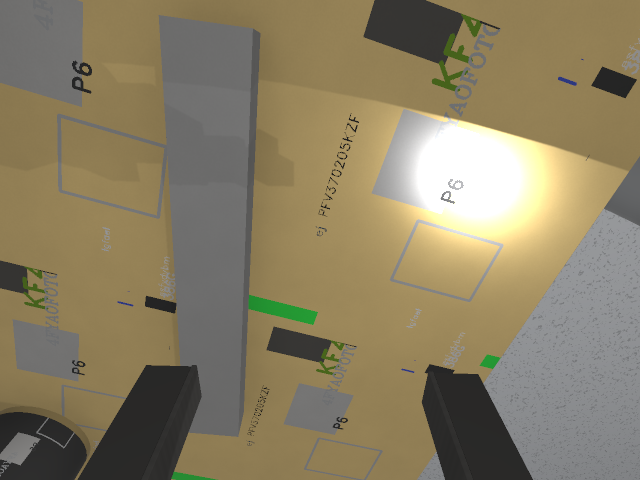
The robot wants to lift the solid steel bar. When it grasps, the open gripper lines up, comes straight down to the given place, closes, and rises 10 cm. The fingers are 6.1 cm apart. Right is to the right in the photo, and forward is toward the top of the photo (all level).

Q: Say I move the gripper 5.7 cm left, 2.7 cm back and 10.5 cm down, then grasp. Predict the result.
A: It's held firmly, and lifts cleanly.
